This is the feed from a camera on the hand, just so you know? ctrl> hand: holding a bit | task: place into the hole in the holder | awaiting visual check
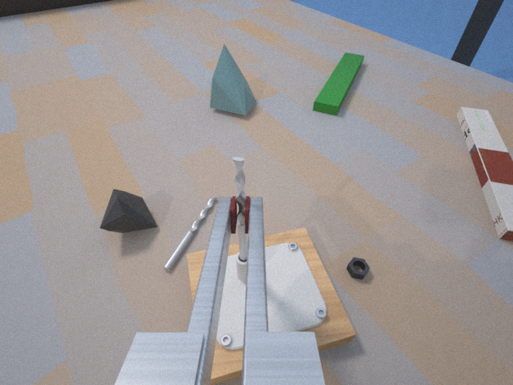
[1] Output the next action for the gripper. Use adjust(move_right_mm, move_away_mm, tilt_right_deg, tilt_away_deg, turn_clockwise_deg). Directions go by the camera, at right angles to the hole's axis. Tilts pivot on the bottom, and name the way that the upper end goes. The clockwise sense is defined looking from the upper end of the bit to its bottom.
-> adjust(-0.2, -0.2, 0, 0, 0)
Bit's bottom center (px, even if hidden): (243, 256)
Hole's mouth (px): (243, 257)
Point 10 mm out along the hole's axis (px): (243, 247)
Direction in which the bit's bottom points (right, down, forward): [0.00, 0.69, 0.72]
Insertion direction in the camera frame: [0.00, 0.69, 0.72]
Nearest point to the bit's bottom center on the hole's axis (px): (243, 257)
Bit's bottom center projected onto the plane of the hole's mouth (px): (243, 256)
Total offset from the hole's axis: 0.3 mm
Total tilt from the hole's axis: 0°
